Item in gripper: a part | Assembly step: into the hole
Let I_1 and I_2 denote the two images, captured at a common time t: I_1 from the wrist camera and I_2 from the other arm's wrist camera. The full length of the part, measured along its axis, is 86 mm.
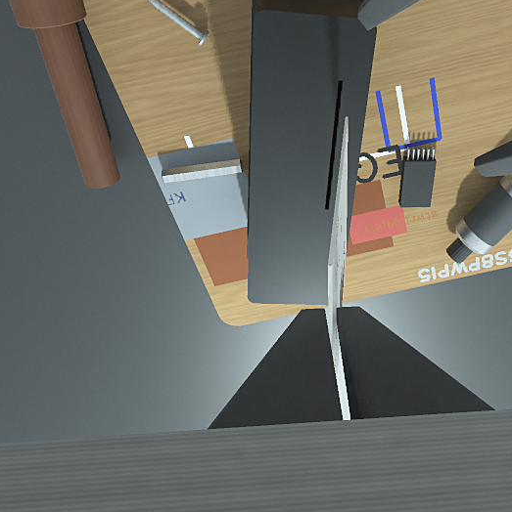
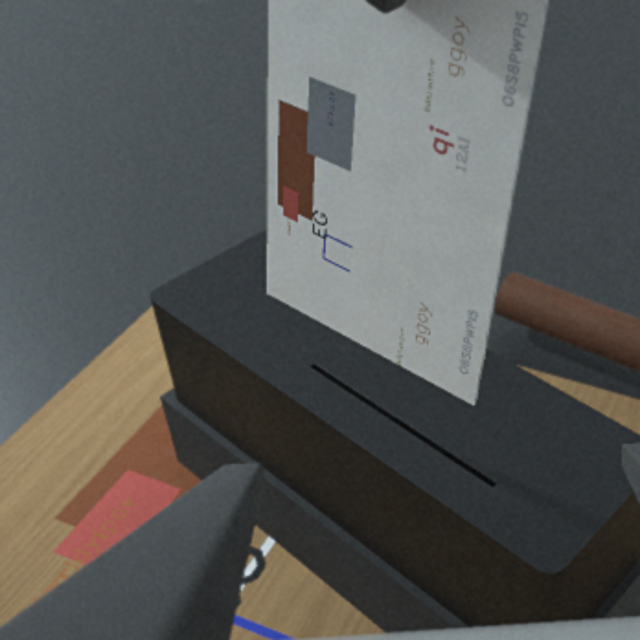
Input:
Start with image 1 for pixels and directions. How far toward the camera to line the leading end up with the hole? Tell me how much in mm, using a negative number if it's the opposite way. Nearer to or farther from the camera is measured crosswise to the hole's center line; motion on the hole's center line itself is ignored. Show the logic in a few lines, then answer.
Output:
Image 1: leading end at (345, 188), hole at (333, 149)
Image 2: leading end at (365, 345), hole at (397, 420)
Let g be the gap along the axis, d the offset away from image 1's camera, and s the offset to the right in image 1
s ≈ 2.1 mm
In image 1 it looks 14.4 mm out along the axis: 0.45 g + 0.9 d - 0.01 s = 14.4
In image 2 it looks 15.5 mm out along the axis: 0.69 g + 0.37 d - 0.62 s = 15.5
Solving: g = 21.5 mm, d = 5.3 mm
So: 5.3
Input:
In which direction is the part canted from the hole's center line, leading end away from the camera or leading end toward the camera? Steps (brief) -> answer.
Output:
Leading end at (345, 188)
50 mm back along its center line: (338, 269)
If it were straight, that would be at (362, 275)
The difference has a component of 8.8 px toward the camera
At about 2.75 px/mm, that's 8.8 / 2.75 = 3.2 mm
Its tail end leans asin(3.2 / 50) = 4° that way, so its leading end points away from the camera
So: away
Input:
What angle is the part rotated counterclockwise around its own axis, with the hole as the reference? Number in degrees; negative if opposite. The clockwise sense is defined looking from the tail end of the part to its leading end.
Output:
6
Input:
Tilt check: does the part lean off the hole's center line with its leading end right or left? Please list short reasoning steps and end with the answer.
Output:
Leading end at (345, 188)
50 mm back along its center line: (338, 269)
If it were straight, that would be at (362, 275)
The difference has a component of 21.9 px left
At about 3.53 px/mm, that's 21.9 / 3.53 = 6.2 mm
Its tail end leans asin(6.2 / 50) = 7° that way, so its leading end points right
So: right
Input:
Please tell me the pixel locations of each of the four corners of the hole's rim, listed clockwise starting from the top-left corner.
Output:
(338, 83), (342, 83), (328, 207), (325, 207)
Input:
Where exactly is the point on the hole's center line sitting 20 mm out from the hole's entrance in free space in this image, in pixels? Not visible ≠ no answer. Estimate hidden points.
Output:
(337, 174)
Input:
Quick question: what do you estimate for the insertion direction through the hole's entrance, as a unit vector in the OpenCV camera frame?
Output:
[-0.08, -0.54, 0.84]
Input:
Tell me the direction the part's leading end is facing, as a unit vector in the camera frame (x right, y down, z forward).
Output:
[0.05, -0.50, 0.86]
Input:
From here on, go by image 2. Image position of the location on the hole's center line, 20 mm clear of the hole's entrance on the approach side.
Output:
(394, 352)
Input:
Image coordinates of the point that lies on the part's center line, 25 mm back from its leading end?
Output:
(374, 239)
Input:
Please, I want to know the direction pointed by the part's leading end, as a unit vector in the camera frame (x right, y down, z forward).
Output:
[-0.13, 0.82, 0.56]
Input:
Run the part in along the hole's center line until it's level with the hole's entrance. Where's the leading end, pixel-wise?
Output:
(370, 418)
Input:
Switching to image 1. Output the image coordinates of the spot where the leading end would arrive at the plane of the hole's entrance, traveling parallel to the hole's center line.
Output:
(340, 161)
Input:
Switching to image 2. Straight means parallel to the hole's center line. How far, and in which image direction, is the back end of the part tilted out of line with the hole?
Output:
7° to the right
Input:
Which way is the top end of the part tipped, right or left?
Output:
It's tipped right.
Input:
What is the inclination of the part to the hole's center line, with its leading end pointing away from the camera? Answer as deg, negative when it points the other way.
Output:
-4
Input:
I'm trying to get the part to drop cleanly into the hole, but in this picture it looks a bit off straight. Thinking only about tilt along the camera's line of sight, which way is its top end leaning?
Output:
Away from the camera
